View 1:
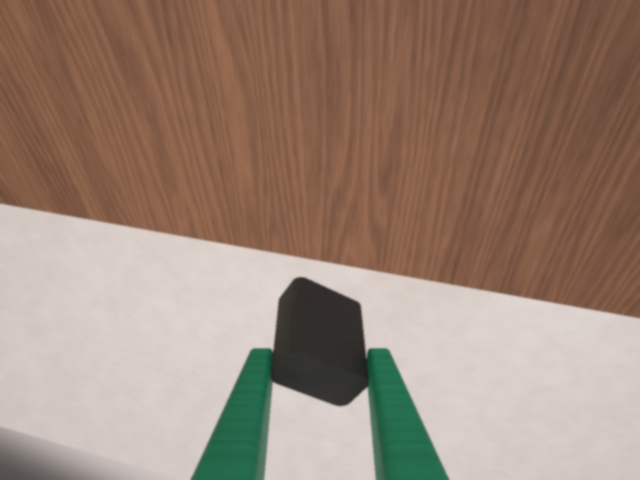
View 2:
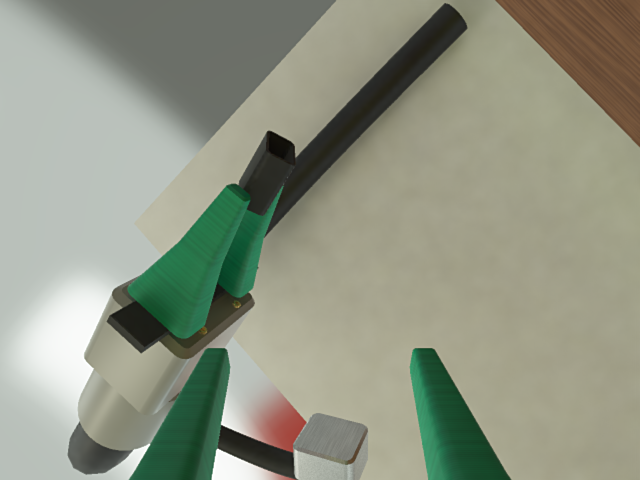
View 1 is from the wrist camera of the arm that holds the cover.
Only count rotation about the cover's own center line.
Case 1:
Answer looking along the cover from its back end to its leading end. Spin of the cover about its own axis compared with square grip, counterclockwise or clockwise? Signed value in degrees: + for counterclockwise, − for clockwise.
-31

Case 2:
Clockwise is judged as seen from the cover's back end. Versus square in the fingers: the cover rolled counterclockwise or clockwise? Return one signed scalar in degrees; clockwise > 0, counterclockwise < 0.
31

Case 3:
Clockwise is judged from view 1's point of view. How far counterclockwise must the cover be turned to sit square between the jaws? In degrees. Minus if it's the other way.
31

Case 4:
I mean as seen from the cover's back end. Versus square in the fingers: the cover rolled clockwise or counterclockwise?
clockwise

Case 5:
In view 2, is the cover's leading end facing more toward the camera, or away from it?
toward
